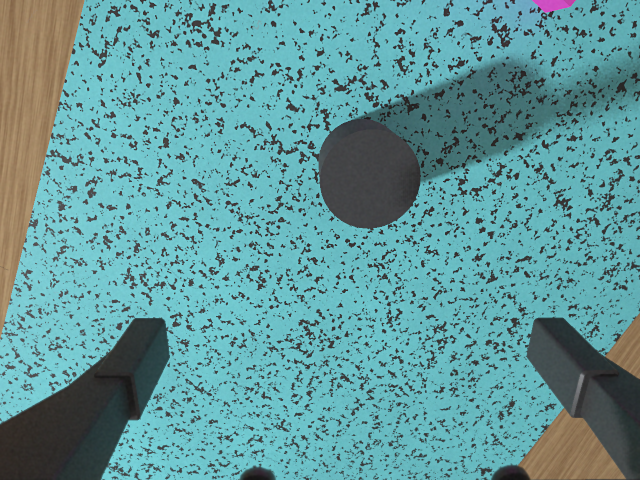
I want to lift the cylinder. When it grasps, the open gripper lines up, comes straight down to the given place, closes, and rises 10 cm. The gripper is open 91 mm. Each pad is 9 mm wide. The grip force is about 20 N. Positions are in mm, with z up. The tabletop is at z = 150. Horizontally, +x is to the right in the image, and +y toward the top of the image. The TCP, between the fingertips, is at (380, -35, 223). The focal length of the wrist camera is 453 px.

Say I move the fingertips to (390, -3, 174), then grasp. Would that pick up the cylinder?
Yes.

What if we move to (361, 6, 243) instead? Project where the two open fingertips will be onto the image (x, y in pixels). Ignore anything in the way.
(0, 206) and (508, 208)

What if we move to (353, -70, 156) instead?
(160, 322) and (379, 322)

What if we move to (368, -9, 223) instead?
(101, 244) and (494, 245)
